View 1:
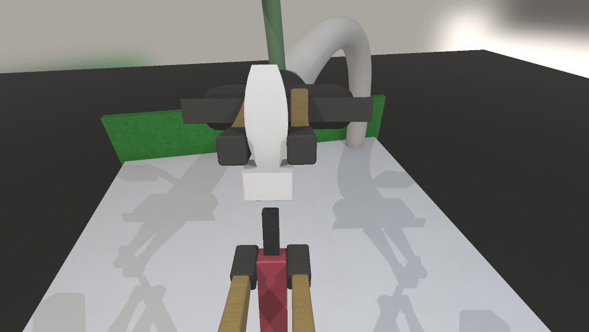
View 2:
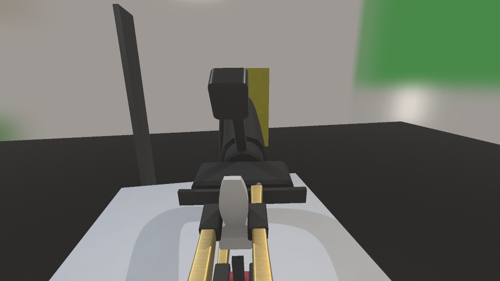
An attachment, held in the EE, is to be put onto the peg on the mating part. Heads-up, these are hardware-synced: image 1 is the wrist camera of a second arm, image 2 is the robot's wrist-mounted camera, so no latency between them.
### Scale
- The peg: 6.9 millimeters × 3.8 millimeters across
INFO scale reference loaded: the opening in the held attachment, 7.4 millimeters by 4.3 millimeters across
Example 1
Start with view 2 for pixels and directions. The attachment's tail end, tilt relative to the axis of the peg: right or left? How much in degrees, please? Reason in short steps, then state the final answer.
Leading end at (236, 237)
30 mm back along its center line: (233, 200)
If it were straight, that would be at (233, 200)
The difference has a component of 0.3 px right
At about 1.99 px/mm, that's 0.3 / 1.99 = 0.2 mm
Its tail end leans asin(0.2 / 30) = 0° that way
Final answer: 0°

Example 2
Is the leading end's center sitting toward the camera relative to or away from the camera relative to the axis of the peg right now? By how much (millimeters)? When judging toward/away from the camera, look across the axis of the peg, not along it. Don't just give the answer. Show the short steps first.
View 2: leading end at (236, 237), peg at (237, 257)
View 1: leading end at (269, 192), peg at (270, 208)
Let g be the gap along the axis, d the offset away from view 2's camera, and s the offset to the right in view 2
s ≈ 0.1 mm
In view 2 it looks 10.3 mm out along the axis: 0.51 g + 0.86 d = 10.3
In view 1 it looks 6.1 mm out along the axis: 0.88 g - 0.48 d - 0.01 s = 6.1
Solving: g = 10.2 mm, d = 5.9 mm
Final answer: Away, 5.9 mm

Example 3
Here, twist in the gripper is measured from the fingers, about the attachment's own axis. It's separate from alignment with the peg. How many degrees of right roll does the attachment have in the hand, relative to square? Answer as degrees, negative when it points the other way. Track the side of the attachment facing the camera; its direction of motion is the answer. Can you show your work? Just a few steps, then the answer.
Across its leading end, its midline runs from (220, 238) to (251, 237)
Square in the fingers, that would run from (220, 238) to (251, 237)
So it's rolled about 0°
Final answer: 0

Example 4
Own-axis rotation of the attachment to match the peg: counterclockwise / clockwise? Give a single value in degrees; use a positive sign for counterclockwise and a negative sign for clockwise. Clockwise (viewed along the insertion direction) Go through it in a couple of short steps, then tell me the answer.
Across its leading end, its midline runs from (220, 238) to (251, 237)
Matched to the peg, that would run from (220, 238) to (251, 237)
So it's rolled about 0°
Final answer: 0
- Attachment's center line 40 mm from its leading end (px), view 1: (265, 81)
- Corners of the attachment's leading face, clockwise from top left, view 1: (249, 184), (293, 184), (293, 200), (243, 201)
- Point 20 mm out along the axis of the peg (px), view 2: (235, 236)
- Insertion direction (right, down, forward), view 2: [0.01, 0.85, 0.52]
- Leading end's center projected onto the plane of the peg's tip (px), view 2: (237, 248)
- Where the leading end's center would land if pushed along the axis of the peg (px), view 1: (270, 215)
